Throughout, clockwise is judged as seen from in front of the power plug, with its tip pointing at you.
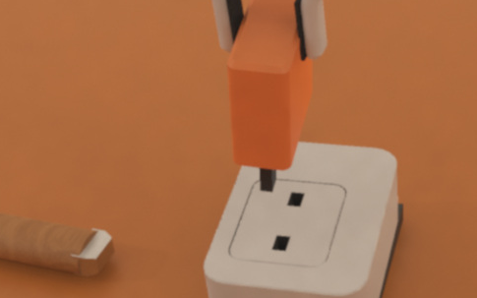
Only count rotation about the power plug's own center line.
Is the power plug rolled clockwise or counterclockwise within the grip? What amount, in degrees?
clockwise, 6°
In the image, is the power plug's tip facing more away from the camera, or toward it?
away
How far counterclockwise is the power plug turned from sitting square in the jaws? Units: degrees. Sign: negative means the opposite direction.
-6
